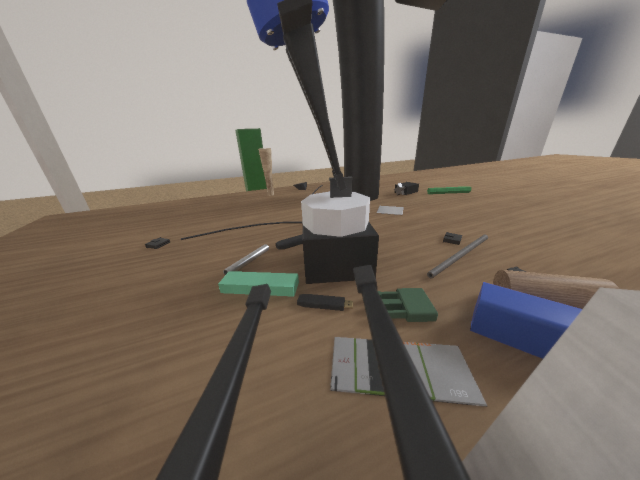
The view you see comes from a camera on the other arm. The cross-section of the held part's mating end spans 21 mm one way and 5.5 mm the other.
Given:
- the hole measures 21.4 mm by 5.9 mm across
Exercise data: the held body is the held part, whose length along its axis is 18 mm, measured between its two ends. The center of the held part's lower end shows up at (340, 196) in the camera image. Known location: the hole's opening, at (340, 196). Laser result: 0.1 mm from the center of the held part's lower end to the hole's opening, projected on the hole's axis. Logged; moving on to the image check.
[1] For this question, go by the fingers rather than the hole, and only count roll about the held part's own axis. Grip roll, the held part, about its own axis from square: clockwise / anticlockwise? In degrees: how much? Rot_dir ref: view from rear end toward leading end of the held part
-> 0°
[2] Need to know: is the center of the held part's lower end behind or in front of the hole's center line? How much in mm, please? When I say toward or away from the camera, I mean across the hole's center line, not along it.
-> Can't tell exactly from this view: somewhere between 13.0 mm in front and 3.0 mm behind. I'd look again from closer, or from another side.
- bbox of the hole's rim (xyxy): [329, 195, 352, 197]
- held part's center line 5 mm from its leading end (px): (340, 191)
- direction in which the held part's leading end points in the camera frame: [0.04, 0.90, 0.43]
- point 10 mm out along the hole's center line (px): (340, 186)
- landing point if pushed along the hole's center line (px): (340, 196)
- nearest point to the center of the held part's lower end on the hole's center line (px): (340, 196)
